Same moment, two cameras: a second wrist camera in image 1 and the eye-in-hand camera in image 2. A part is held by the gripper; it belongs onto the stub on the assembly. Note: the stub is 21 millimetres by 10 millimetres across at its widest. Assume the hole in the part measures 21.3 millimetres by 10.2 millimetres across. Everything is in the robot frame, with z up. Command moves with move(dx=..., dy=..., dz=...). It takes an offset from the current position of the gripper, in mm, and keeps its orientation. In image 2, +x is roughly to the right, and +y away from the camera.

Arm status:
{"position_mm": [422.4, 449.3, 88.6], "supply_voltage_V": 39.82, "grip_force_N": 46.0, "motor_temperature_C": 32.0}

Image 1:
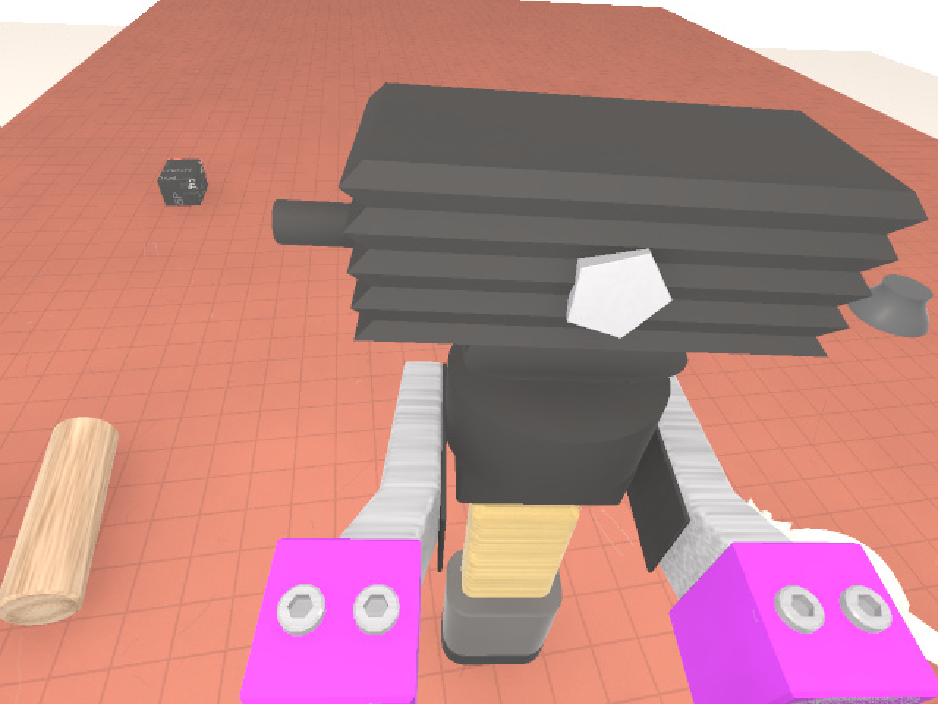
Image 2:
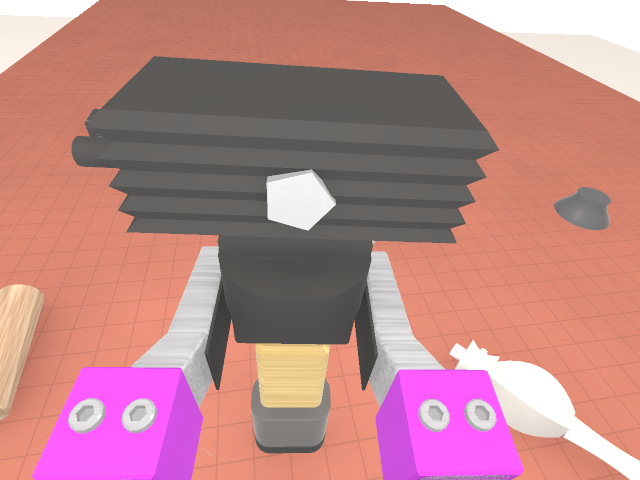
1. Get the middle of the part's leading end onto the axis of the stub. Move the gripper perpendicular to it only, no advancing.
move(dx=0.1, dy=-0.1, dz=0.0)
